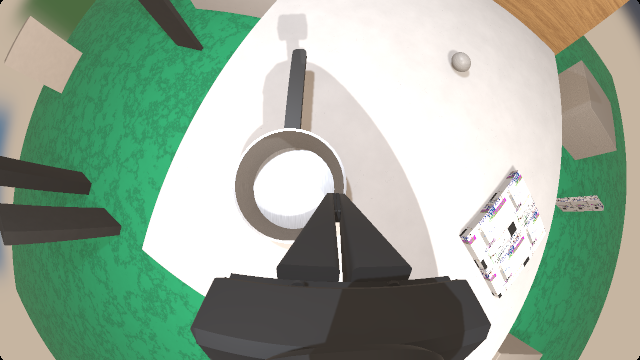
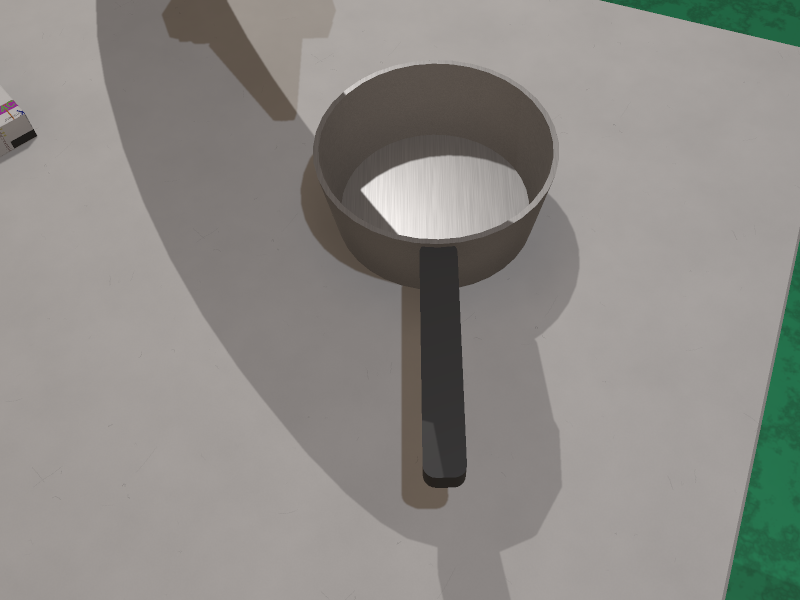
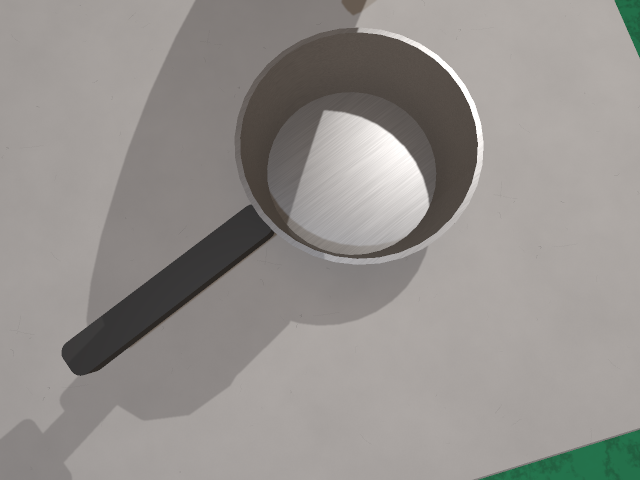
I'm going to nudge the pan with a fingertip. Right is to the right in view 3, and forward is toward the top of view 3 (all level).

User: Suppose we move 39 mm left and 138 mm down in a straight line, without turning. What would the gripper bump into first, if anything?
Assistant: The pan
